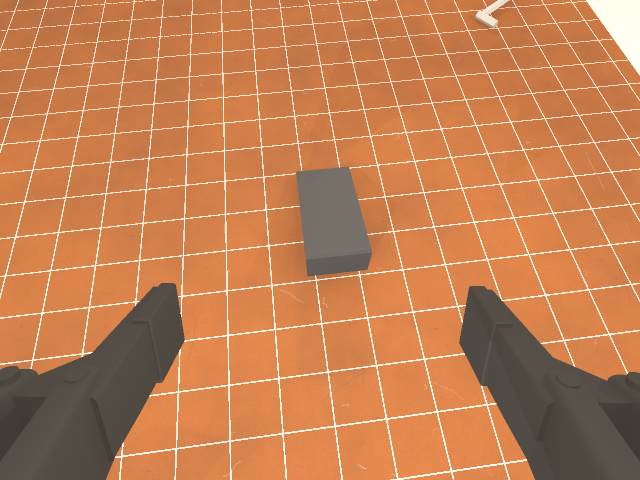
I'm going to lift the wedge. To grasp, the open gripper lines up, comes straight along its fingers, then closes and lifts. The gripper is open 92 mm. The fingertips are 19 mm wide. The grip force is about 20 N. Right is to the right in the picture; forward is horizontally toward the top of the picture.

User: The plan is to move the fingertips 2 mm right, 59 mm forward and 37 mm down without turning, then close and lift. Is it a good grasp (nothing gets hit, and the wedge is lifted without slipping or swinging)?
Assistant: No

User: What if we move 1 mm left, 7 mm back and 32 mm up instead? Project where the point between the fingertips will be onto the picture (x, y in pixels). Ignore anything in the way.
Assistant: (316, 304)

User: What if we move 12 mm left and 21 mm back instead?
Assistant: (283, 383)

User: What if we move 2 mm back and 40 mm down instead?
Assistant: (321, 345)

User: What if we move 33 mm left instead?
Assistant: (221, 313)
